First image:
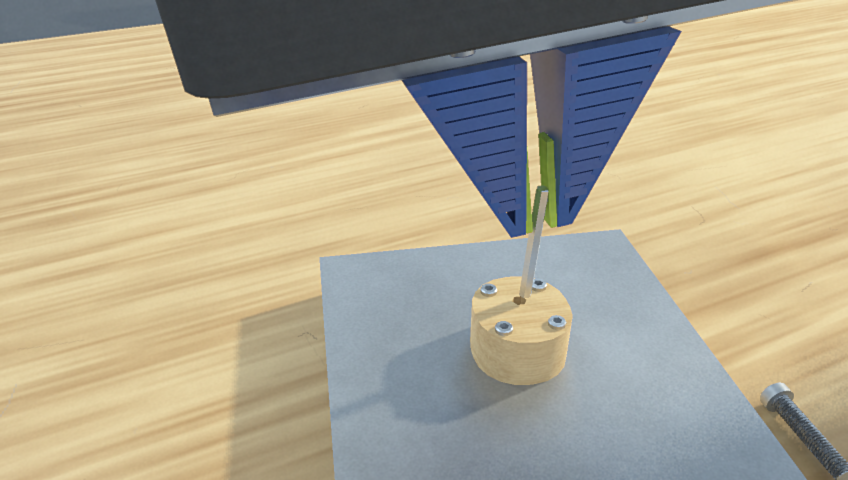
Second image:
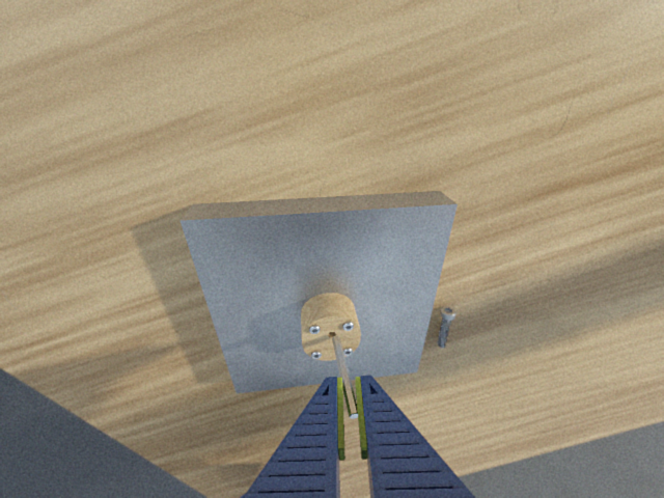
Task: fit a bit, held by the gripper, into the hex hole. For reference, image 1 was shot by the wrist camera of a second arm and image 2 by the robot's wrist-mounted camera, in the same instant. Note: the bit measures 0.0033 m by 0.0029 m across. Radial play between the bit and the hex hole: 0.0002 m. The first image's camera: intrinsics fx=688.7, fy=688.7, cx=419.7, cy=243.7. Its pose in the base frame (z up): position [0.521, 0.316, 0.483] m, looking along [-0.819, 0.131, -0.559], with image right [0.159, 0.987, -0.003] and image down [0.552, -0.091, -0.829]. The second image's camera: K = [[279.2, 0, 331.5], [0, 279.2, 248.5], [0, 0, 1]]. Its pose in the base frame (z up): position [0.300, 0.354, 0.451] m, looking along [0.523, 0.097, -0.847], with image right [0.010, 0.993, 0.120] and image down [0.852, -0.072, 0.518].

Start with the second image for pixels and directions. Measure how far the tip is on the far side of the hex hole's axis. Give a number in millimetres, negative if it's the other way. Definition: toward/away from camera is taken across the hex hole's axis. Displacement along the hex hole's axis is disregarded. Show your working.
The second image: tip at (335, 337), hex hole at (332, 334)
The first image: tip at (525, 295), hex hole at (519, 300)
Let g be the gap along the axis, d the offset away from the second image's camera, and s the offset to the right in the second image
s ≈ 1.3 mm
In the second image it looks 1.4 mm out along the axis: 0.75 g + 0.66 d = 1.4
In the first image it looks 1.5 mm out along the axis: 0.79 g - 0.56 d + 0.27 s = 1.5
Solving: g = 1.6 mm, d = 0.3 mm
Answer: 0.3
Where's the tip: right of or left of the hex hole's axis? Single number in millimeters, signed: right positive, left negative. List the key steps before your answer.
Tip at (335, 337), hex hole at (332, 334)
Gap along the axis ≈ 1.7 mm
Pushed straight in, it lands at (335, 334)
Its miss has a component of 3.3 px right
Scale that way ≈ 2.46 px/mm
Offset = 3.3 / 2.46 = 1.3 mm
Answer: 1.3
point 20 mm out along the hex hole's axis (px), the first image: (525, 235)
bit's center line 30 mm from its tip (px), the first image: (542, 191)
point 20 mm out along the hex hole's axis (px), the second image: (339, 379)
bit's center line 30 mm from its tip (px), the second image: (353, 413)
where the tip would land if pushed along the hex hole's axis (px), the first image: (524, 300)
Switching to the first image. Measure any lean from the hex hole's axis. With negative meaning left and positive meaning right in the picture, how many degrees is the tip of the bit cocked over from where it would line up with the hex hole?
-3°
